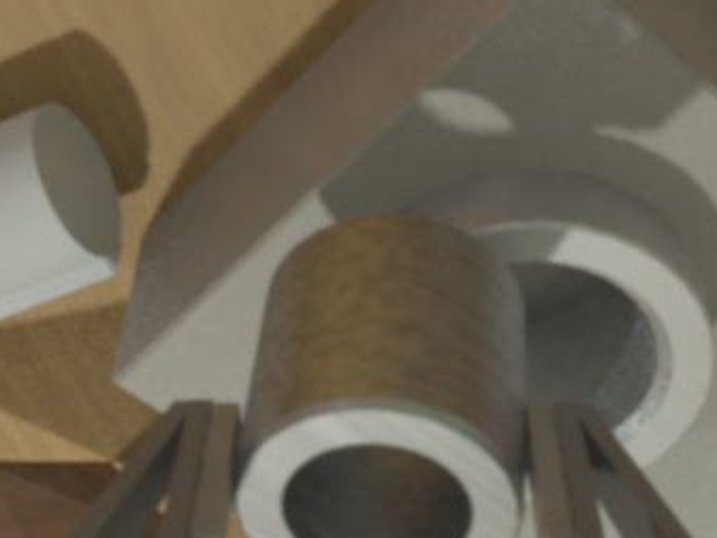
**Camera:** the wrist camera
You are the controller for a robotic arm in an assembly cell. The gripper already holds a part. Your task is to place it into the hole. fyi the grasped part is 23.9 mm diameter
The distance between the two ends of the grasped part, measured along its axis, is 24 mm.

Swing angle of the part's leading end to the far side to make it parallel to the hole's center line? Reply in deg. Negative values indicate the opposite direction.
1
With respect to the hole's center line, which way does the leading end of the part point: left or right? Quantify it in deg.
Right, 4°
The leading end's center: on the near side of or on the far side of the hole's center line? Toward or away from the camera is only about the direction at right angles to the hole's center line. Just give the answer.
Near side
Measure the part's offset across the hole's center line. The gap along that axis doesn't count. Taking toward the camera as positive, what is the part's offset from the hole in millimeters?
12.7 mm
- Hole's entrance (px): (529, 373)
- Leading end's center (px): (394, 316)
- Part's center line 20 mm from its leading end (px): (379, 478)
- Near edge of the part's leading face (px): (385, 213)
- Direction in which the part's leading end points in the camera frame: [0.07, -0.60, 0.80]
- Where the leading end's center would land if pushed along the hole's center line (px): (394, 279)
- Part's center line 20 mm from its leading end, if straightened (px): (395, 474)
